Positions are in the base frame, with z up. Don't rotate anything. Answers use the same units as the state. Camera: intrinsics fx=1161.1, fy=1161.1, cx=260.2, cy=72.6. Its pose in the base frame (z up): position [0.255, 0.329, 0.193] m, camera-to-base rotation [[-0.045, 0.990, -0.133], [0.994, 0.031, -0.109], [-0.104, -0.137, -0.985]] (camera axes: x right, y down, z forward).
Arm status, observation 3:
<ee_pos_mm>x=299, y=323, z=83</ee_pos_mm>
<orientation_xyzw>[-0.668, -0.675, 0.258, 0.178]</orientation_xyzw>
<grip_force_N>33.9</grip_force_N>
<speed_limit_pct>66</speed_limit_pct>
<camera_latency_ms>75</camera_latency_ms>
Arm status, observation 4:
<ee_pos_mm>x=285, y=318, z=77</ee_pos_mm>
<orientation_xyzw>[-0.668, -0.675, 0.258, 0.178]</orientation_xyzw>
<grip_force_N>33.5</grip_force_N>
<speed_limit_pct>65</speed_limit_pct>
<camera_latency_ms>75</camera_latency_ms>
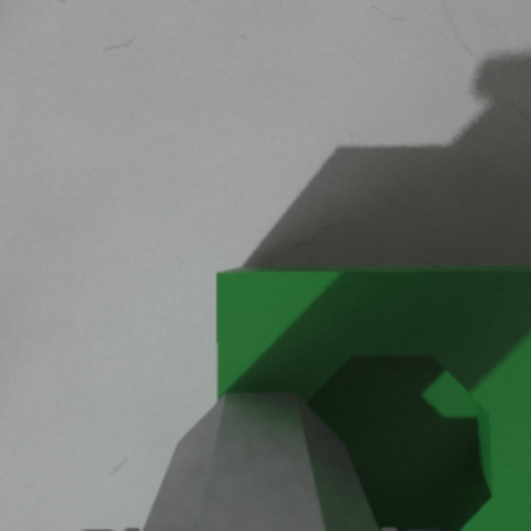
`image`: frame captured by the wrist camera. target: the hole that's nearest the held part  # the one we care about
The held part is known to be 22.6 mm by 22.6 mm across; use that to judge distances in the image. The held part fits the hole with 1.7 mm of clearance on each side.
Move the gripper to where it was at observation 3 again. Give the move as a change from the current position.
x=14, y=5, z=6

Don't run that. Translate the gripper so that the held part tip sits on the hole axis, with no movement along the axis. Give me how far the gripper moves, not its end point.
x=-4, y=18, z=0
